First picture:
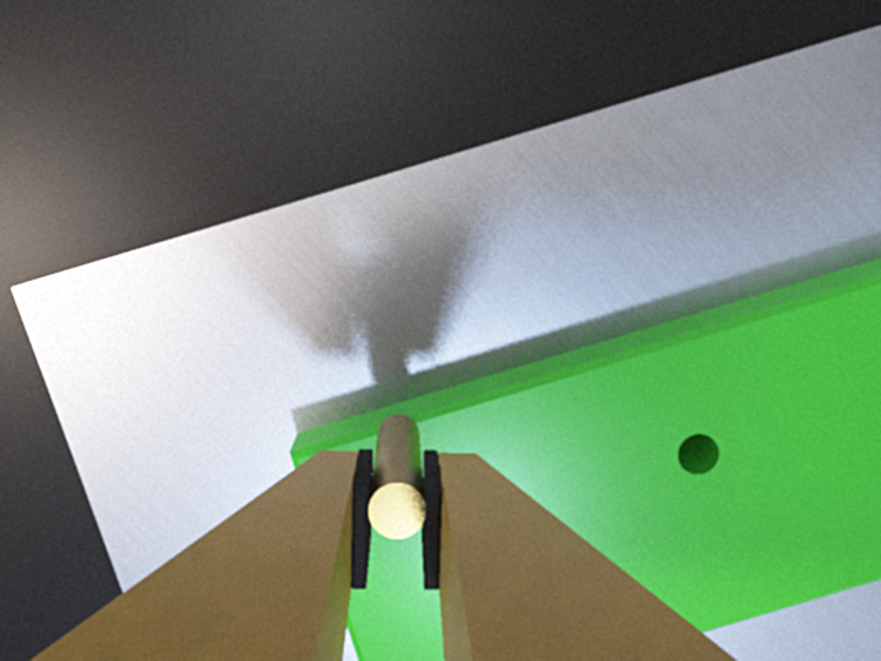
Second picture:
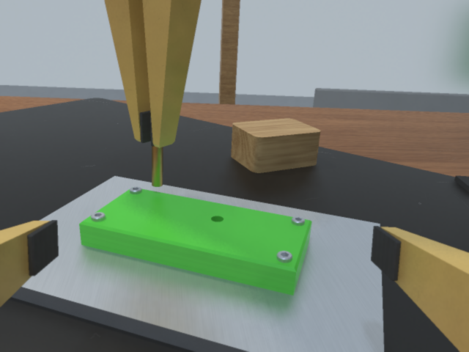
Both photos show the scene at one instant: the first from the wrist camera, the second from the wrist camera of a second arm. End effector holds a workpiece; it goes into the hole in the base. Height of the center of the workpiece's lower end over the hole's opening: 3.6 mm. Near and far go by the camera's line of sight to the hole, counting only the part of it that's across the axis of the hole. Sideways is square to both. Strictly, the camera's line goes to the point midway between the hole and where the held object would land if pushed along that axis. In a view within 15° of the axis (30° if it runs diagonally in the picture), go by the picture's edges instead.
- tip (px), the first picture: (398, 434)
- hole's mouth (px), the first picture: (698, 454)
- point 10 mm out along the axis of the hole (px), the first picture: (721, 475)
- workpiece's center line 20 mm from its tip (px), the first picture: (397, 473)
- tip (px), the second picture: (157, 184)
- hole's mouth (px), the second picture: (217, 218)
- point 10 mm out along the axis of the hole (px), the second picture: (218, 198)
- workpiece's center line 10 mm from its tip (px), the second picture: (157, 165)
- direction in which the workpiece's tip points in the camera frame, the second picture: [-0.07, 0.94, 0.34]
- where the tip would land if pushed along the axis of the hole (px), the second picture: (157, 191)
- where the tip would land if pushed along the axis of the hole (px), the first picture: (398, 428)
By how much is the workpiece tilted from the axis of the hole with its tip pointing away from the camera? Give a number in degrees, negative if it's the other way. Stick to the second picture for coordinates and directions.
-1
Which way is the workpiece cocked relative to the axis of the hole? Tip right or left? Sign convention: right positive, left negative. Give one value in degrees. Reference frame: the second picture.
-1
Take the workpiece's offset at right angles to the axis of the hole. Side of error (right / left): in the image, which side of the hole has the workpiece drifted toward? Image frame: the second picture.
Left
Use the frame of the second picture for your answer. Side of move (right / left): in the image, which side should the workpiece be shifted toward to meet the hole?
Right
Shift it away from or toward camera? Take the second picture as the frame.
Toward
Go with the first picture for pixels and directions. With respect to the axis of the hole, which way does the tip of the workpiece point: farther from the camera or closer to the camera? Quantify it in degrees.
2° farther
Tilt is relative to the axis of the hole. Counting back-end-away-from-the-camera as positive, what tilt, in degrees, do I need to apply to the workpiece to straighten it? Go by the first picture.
2 degrees
